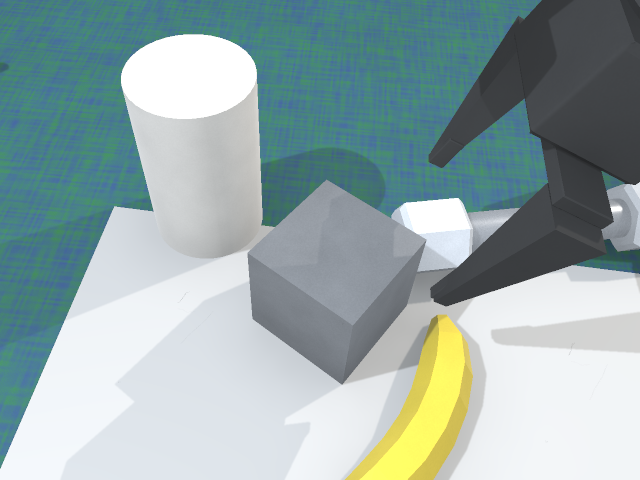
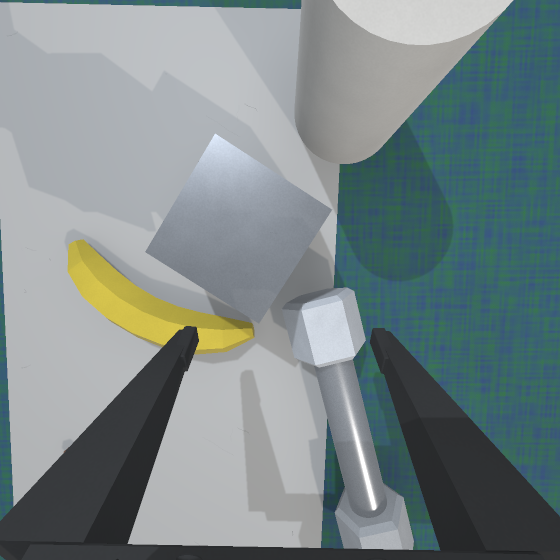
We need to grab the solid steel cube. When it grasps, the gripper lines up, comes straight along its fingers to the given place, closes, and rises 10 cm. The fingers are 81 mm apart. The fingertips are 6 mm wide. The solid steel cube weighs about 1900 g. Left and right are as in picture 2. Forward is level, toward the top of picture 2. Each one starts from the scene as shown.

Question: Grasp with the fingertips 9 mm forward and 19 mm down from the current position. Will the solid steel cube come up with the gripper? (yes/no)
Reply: no

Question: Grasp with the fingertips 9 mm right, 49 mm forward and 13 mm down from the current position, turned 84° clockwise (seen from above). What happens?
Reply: It slips out of the fingers as they lift.
